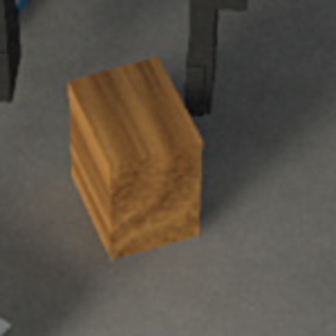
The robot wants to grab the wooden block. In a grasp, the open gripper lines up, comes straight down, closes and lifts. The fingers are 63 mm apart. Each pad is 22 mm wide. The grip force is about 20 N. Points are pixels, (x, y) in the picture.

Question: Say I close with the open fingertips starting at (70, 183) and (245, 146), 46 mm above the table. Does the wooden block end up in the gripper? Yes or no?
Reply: Yes
